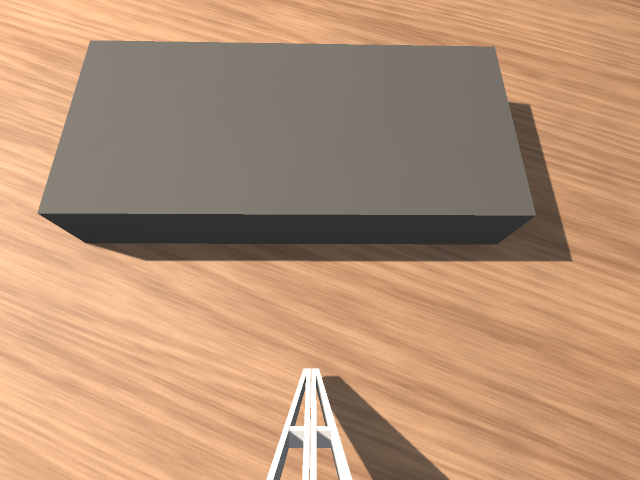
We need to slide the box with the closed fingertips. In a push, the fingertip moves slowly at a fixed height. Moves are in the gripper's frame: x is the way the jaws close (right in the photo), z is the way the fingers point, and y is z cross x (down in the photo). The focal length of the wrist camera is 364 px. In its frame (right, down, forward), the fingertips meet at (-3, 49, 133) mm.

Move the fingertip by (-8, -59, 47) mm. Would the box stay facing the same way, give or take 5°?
Yes.

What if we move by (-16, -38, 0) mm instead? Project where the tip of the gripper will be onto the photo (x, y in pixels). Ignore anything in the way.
(262, 278)
